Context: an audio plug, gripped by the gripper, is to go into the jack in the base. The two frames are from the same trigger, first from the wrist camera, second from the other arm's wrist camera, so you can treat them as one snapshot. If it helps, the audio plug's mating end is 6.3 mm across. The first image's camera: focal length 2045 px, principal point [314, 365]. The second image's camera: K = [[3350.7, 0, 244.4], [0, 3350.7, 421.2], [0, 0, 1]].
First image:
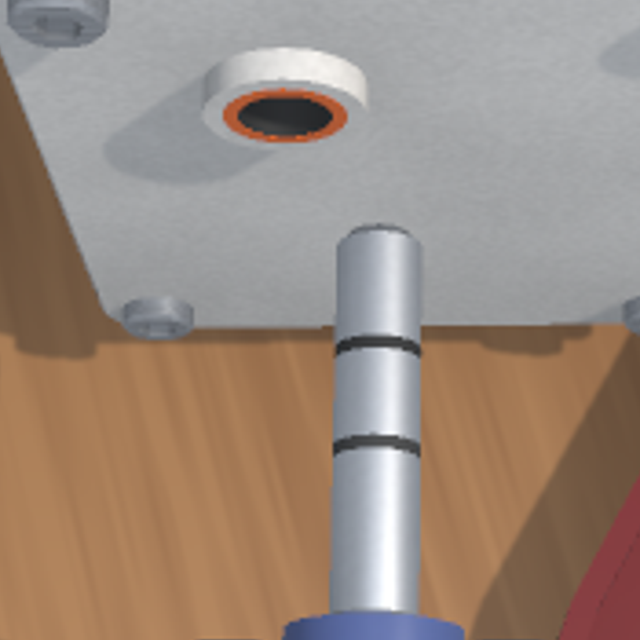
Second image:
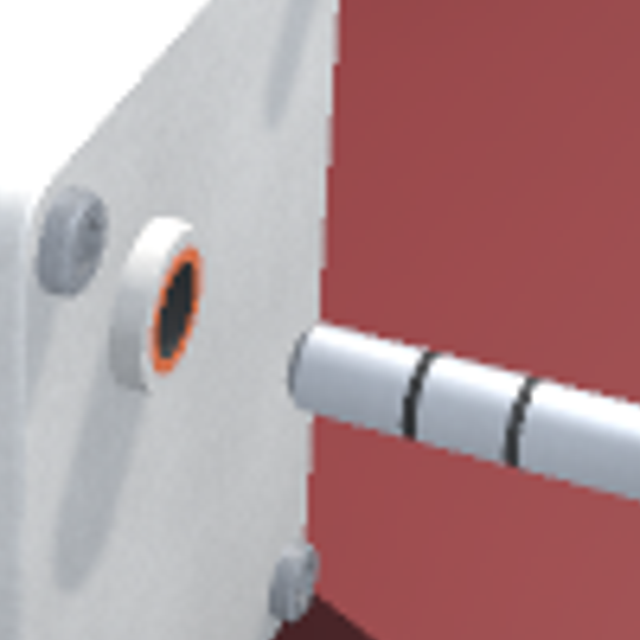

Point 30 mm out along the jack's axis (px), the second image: [595, 415]
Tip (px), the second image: [298, 363]
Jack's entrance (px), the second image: [176, 310]
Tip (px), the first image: [379, 235]
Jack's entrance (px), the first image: [285, 116]
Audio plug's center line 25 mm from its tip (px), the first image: [374, 561]
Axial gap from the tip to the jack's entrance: 7 mm
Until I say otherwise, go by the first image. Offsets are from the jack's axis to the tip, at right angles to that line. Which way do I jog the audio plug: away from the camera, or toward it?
toward
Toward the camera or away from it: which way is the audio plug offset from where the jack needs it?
Away
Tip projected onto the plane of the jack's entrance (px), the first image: [379, 153]
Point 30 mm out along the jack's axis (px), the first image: [280, 515]
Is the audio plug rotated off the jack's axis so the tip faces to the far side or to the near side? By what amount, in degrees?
0 degrees
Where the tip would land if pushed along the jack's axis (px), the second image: [210, 341]
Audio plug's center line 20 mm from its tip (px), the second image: [566, 433]
